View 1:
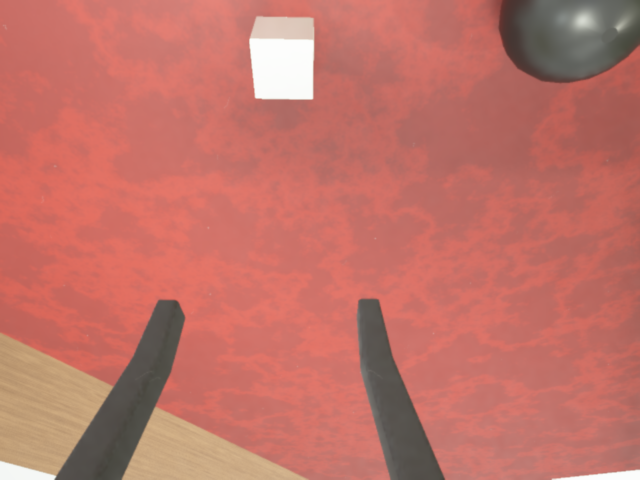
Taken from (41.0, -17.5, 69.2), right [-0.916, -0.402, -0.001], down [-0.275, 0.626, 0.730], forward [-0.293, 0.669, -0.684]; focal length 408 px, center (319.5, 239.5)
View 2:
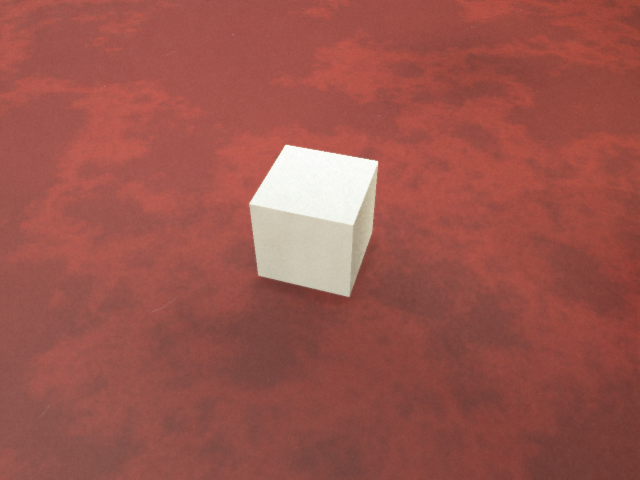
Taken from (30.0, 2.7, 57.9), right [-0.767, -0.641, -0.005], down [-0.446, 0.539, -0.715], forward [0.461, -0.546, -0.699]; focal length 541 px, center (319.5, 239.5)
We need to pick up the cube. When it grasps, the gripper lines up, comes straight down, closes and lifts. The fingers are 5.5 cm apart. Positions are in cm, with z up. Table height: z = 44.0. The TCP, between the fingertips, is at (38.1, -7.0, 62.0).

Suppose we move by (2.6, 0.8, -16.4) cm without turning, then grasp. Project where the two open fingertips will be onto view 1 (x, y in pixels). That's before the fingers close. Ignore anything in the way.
(199, 68) and (293, 67)

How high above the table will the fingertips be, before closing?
1.6 cm

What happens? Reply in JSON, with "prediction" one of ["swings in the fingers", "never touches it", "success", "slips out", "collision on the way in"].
{"prediction": "collision on the way in"}

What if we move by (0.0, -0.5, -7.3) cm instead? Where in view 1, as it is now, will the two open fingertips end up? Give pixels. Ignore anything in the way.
(223, 160) and (351, 159)

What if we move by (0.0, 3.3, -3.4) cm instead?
(186, 282) and (316, 282)
